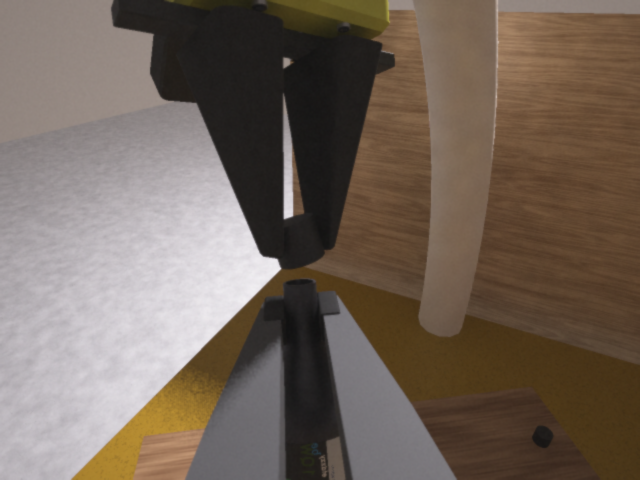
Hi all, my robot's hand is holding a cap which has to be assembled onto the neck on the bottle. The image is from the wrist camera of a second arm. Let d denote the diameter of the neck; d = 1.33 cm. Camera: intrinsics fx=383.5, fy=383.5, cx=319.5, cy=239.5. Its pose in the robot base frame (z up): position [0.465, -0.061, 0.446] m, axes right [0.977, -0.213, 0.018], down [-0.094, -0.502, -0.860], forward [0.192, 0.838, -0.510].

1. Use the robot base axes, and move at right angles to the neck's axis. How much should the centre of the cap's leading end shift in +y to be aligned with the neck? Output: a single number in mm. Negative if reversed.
-0.4

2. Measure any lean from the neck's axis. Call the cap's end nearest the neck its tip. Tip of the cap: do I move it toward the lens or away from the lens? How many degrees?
Toward the lens, 7.4°

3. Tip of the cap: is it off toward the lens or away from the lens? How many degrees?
Away from the lens, 7.4°

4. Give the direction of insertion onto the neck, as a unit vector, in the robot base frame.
[0.00, -0.43, -0.90]

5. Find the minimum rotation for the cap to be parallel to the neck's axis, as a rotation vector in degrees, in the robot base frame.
[-5, 13, -6]

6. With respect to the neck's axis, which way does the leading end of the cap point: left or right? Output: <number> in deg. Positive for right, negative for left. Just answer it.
13.1

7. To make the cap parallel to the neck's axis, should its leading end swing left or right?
left

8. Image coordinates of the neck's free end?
x=299, y=282

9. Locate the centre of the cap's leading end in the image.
x=302, y=259

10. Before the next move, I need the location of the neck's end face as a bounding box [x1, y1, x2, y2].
[282, 278, 315, 285]

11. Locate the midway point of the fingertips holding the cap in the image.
x=298, y=253

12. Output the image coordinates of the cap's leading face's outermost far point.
x=301, y=254

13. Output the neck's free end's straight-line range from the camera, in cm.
15.4 cm

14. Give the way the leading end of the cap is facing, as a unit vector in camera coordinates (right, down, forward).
[0.29, 0.93, 0.24]

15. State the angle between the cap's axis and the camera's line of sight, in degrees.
74.2°

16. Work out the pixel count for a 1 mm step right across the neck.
2.5

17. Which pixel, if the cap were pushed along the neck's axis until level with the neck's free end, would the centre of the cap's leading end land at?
x=304, y=281

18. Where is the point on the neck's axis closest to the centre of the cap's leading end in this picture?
x=297, y=260
